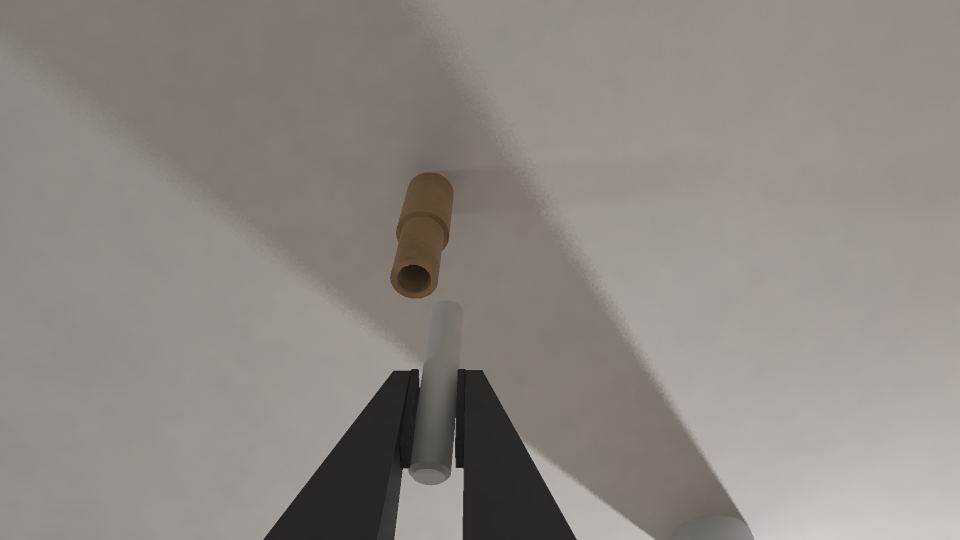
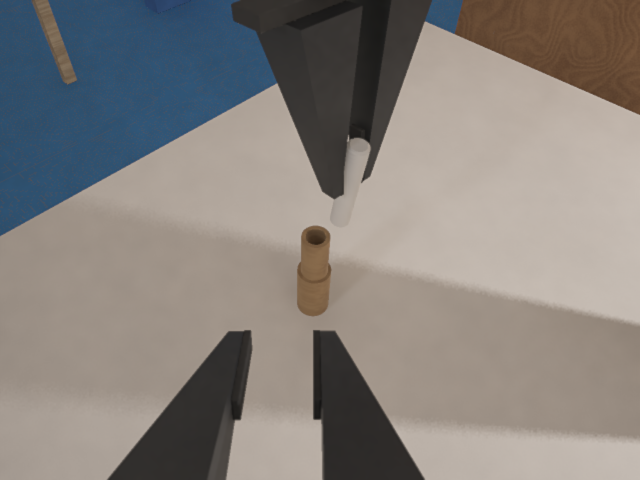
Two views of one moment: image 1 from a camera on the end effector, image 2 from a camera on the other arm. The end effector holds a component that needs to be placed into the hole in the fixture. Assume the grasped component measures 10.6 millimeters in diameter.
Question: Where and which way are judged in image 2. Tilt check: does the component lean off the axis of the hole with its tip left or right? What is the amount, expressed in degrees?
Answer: 5° left
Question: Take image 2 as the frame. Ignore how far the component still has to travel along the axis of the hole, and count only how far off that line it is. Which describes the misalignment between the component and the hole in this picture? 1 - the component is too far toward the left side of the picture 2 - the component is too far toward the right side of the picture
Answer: 2
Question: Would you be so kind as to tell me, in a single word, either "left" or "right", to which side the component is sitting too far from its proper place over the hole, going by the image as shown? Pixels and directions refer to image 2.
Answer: right
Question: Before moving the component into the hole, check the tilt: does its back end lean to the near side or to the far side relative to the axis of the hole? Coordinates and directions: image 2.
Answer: near side
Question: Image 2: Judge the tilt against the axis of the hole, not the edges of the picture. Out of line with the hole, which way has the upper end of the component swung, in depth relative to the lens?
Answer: Toward the lens
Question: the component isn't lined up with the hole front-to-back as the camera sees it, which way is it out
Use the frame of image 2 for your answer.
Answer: back, away from the camera
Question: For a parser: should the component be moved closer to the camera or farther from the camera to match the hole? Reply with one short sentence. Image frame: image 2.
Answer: It should be moved closer to the camera.
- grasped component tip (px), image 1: (448, 309)
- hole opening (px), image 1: (414, 279)
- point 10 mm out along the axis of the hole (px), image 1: (410, 297)
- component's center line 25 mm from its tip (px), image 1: (441, 372)
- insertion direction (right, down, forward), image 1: [0.01, -0.55, 0.84]
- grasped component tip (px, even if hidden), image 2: (339, 220)
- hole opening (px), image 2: (315, 236)
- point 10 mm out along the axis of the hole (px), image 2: (316, 223)
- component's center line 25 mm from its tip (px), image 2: (347, 190)
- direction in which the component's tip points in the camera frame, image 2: [-0.12, 0.54, 0.83]
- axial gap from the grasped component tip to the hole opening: 8.8 mm
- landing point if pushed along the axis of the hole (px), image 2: (338, 231)
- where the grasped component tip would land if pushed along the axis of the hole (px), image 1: (449, 293)
